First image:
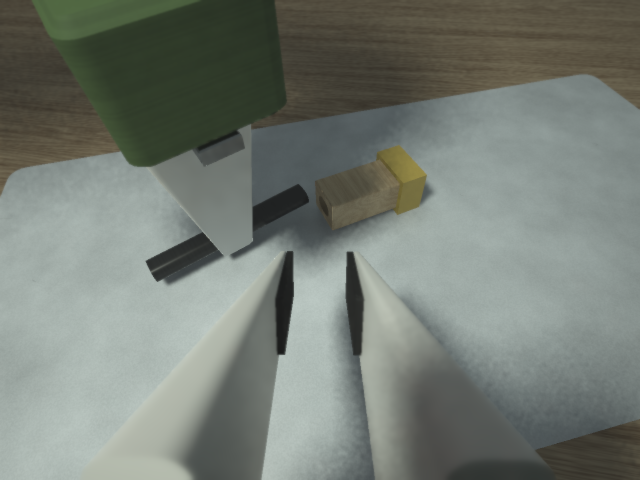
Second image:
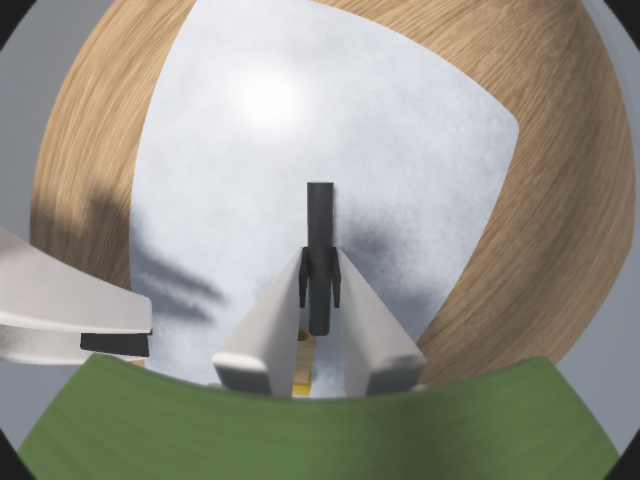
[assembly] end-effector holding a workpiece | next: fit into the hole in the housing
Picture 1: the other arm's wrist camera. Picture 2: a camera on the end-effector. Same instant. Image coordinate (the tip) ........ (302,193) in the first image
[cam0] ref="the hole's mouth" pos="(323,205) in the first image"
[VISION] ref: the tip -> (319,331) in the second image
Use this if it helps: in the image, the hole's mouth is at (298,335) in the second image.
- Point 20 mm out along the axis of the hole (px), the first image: (291,216)
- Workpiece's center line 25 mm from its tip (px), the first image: (266,212)
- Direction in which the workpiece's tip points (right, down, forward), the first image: [0.83, -0.47, 0.29]
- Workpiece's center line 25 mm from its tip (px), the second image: (319,299)
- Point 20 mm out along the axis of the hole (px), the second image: (302,313)
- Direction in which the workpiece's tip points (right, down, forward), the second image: [-0.01, 0.95, 0.32]
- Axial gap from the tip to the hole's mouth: 7.6 mm
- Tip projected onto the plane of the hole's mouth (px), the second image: (317,339)
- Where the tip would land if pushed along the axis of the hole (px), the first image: (314,189)
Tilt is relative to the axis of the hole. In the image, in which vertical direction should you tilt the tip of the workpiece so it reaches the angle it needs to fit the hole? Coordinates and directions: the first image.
Down
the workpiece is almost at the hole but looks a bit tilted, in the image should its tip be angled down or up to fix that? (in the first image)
its tip should be angled down.
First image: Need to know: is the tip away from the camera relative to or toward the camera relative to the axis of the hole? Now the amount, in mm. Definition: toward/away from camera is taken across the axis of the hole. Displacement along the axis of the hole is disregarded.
Away, 7.4 mm
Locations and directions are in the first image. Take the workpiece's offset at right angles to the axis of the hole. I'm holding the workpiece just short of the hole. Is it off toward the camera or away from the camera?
It's off away from the camera.
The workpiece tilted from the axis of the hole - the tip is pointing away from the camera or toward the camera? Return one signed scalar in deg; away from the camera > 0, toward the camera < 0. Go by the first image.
5
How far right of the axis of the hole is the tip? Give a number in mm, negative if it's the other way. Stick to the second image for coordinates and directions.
13.1
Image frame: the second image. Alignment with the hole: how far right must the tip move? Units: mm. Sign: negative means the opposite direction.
-13.1
